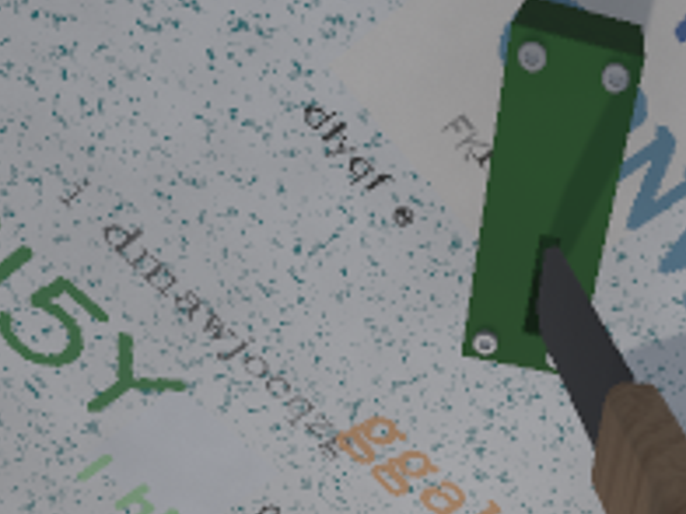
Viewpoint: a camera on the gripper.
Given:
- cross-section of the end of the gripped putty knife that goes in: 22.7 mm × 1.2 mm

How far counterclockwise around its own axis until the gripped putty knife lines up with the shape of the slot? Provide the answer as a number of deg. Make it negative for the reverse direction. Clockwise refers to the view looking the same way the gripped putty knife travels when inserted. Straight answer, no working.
-2
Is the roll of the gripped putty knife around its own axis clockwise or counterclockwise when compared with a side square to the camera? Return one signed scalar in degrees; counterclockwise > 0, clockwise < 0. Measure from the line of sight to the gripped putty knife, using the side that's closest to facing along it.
-33
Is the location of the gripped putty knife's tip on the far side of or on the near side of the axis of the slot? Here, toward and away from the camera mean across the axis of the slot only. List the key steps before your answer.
Leading end at (542, 278), slot at (540, 286)
Gap along the axis ≈ 2.5 mm
Pushed straight in, it lands at (543, 274)
Its miss has a component of 12.8 px to the near side
Scale that way ≈ 3.81 px/mm
Offset = 12.8 / 3.81 = 3.4 mm
=> Near side
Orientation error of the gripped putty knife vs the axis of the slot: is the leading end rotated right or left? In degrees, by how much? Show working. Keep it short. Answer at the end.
Leading end at (542, 278)
50 mm back along its center line: (595, 381)
If it were straight, that would be at (524, 375)
The difference has a component of 71.3 px right
At about 5.09 px/mm, that's 71.3 / 5.09 = 14.0 mm
Its back end leans asin(14.0 / 50) = 16° that way, so its leading end points left
=> Left, 16°
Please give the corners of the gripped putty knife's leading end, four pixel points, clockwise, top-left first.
(545, 249), (547, 249), (539, 306), (537, 305)
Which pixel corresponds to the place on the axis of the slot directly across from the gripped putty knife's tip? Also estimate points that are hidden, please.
(540, 291)
